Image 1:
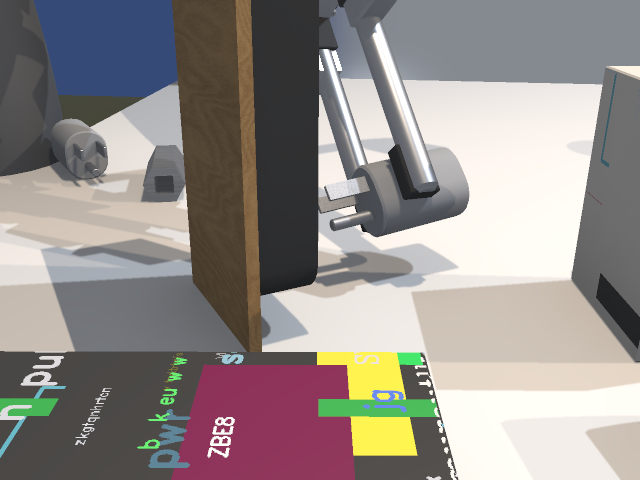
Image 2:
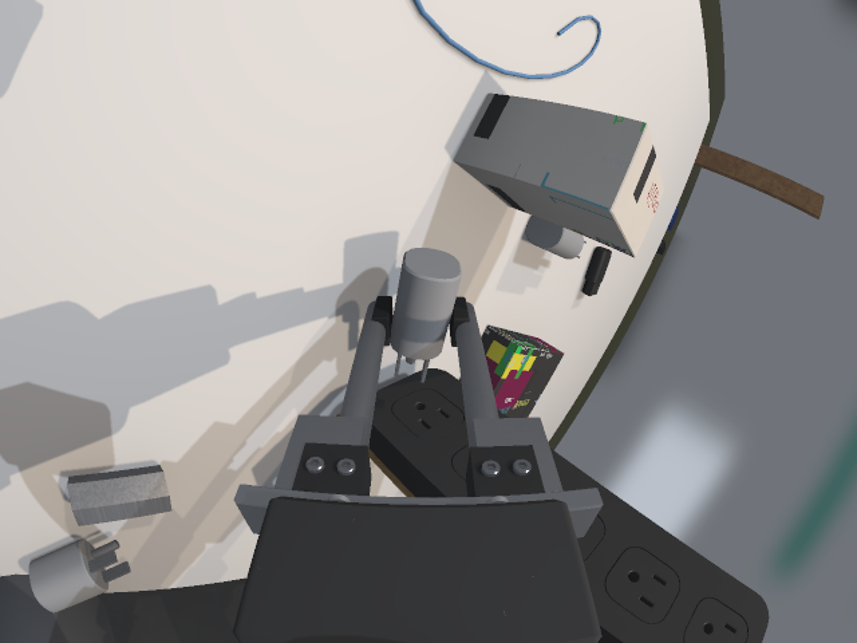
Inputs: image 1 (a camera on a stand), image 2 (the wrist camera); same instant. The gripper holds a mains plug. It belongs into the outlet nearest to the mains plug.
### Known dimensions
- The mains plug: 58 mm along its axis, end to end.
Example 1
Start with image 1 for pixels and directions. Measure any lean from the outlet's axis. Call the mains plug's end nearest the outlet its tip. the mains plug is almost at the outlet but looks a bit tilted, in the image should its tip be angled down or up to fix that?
its tip should be angled up.

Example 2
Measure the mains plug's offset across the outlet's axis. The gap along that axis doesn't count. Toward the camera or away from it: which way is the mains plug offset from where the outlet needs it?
Away

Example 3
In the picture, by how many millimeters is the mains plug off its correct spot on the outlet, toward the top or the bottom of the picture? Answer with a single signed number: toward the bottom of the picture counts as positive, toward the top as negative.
+10.2 mm

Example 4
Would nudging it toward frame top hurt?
No

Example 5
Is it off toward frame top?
No

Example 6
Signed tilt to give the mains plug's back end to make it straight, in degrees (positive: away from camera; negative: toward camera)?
+4°

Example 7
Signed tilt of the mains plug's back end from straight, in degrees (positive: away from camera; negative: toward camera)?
-4°
